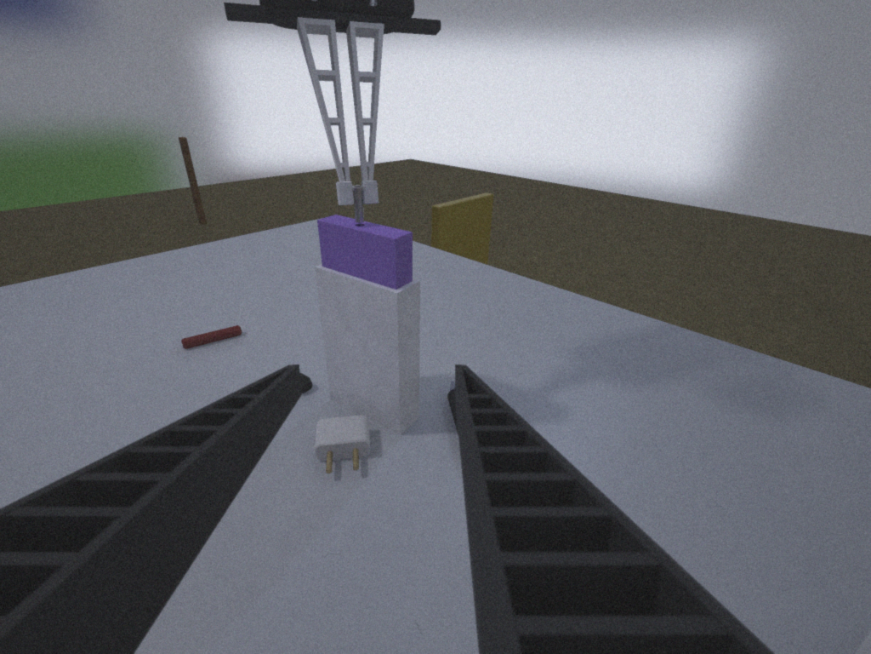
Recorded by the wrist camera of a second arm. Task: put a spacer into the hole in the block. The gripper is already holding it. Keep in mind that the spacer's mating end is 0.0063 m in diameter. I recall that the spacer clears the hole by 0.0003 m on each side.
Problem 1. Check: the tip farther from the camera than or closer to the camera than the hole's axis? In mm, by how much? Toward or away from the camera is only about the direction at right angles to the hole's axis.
Unclear from this view: probably between 8 mm closer and 3 mm farther. A closer look or another angle would help.
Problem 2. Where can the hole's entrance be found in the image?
[359, 225]
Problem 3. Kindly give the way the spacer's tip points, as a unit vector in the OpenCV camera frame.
[-0.03, 0.87, 0.48]
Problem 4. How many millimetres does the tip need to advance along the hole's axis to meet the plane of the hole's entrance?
2 mm
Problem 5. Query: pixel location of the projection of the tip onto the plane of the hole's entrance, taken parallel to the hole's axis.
[359, 224]
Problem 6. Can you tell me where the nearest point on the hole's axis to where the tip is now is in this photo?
[359, 221]
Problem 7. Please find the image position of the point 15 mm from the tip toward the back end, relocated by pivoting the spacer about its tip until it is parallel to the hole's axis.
[358, 200]
